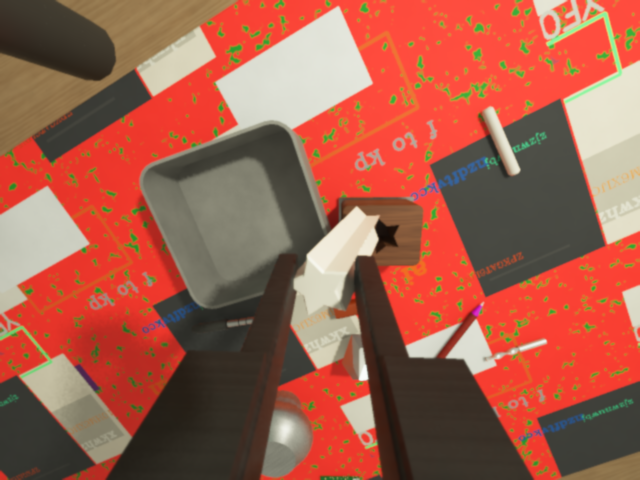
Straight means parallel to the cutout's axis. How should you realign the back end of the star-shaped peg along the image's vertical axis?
Tilt it up
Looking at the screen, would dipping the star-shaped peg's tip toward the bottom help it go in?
Yes
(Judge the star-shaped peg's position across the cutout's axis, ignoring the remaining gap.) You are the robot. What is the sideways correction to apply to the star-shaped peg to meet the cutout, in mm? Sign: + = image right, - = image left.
+18 mm
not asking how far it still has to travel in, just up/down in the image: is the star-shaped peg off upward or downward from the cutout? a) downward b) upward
b
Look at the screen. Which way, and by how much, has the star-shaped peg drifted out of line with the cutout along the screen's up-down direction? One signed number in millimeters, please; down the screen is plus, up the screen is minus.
-11 mm
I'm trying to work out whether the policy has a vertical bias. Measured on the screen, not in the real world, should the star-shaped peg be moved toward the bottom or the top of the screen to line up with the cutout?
Bottom
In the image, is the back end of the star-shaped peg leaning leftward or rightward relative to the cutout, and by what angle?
Leftward, 16°
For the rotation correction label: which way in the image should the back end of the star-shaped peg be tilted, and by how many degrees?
Right, 16°
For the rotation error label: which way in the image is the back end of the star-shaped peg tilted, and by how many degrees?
Left, 16°
